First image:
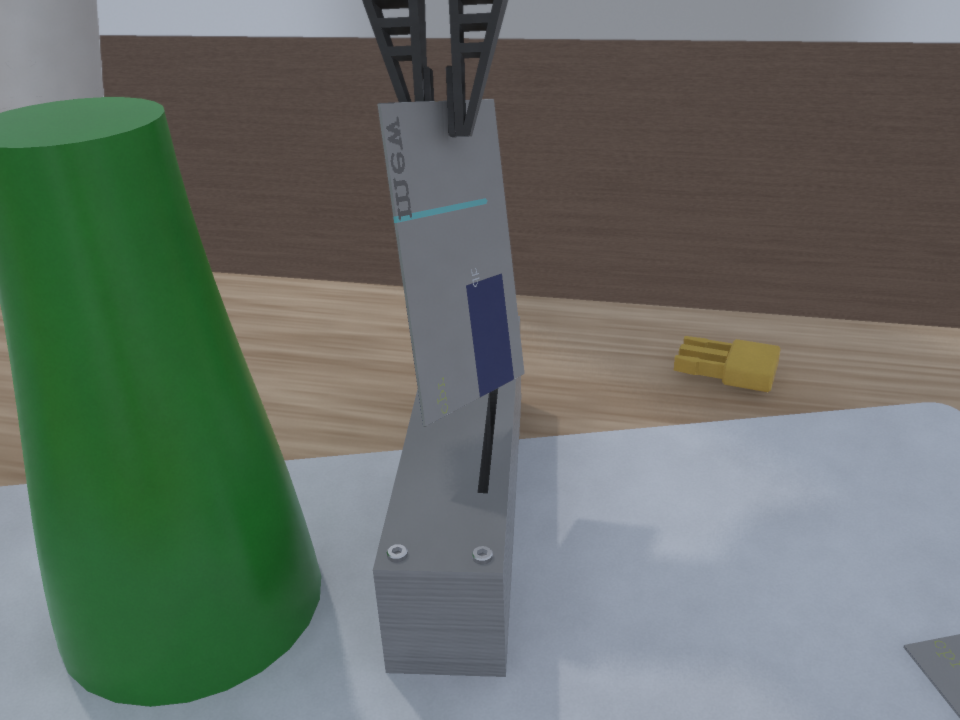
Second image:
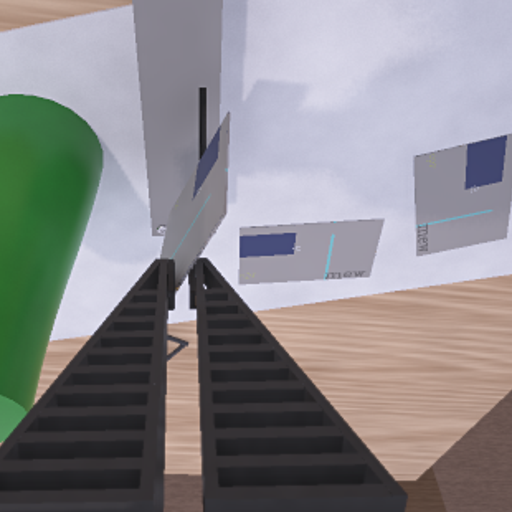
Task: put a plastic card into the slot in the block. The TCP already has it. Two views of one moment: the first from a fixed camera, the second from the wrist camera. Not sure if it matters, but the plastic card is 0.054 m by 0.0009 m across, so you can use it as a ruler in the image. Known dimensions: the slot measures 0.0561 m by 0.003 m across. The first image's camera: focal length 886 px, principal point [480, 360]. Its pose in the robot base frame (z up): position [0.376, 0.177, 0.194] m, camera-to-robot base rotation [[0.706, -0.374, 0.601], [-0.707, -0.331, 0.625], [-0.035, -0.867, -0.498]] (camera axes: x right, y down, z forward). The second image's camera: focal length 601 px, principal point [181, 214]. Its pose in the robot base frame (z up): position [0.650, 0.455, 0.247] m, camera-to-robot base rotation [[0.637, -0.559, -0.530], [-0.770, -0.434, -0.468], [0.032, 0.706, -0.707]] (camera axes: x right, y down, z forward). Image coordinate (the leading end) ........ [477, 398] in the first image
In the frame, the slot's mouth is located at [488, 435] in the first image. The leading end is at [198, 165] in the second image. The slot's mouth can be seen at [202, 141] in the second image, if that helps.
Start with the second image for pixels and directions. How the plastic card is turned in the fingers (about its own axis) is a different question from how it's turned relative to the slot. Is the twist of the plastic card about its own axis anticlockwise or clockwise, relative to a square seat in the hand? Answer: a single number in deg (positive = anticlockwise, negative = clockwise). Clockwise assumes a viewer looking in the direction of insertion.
-29

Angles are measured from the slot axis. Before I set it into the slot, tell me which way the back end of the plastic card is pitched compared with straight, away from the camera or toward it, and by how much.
Toward the camera by 17°

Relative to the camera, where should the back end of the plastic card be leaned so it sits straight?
Away from the camera

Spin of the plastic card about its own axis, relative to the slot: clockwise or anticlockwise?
clockwise

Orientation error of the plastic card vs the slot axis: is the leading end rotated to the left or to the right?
right

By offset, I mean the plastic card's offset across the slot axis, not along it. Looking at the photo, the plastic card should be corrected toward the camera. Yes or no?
Yes
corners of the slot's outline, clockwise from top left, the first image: [489, 387], [498, 387], [487, 493], [477, 493]
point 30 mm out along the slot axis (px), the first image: [485, 350]
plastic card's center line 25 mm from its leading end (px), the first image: [467, 316]
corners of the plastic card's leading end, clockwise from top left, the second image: [226, 113], [228, 115], [172, 211], [170, 210]
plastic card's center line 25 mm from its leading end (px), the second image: [194, 191]
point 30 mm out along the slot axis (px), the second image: [206, 187]
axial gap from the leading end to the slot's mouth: 14 mm
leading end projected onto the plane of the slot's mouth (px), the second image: [196, 144]
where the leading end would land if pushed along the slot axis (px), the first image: [479, 437]

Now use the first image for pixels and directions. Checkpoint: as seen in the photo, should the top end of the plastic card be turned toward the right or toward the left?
right

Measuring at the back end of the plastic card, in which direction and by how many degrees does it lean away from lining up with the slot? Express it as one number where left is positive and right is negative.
+5°
